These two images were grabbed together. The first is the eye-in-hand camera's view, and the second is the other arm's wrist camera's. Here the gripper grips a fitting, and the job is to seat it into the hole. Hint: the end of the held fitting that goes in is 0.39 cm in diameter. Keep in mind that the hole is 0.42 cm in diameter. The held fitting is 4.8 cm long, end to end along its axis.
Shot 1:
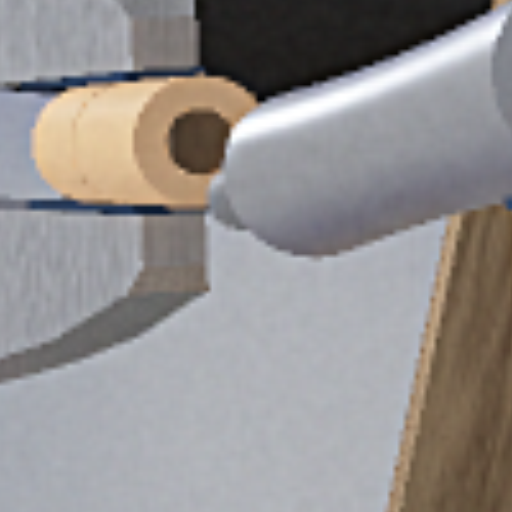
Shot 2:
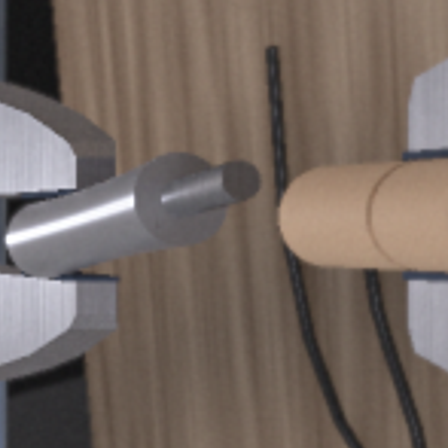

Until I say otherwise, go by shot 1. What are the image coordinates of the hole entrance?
[201, 141]

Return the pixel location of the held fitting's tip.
[239, 198]

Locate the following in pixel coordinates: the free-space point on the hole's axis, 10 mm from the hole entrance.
[257, 140]

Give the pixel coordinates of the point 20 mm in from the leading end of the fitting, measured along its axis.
[364, 156]

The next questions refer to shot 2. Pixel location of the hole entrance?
[329, 216]

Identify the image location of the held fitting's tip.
[241, 180]

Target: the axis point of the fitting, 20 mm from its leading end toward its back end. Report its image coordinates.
[146, 209]

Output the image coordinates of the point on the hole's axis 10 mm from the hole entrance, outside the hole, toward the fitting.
[270, 216]

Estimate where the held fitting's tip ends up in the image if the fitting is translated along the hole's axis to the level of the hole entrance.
[308, 176]

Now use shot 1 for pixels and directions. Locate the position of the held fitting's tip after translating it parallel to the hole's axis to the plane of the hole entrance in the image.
[175, 195]

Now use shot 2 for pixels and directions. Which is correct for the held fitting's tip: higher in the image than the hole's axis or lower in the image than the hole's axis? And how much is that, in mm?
higher, 3.4 mm

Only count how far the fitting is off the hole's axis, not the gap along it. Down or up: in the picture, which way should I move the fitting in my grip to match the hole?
down

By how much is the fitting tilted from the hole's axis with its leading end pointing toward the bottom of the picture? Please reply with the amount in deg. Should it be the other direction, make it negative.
-7.2

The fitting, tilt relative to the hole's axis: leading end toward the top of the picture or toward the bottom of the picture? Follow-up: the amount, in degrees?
up, 7.2°

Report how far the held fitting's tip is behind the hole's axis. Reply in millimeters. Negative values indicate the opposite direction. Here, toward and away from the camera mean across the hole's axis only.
-1.7

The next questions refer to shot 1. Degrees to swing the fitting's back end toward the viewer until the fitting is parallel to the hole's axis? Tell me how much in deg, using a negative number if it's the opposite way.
-1.1
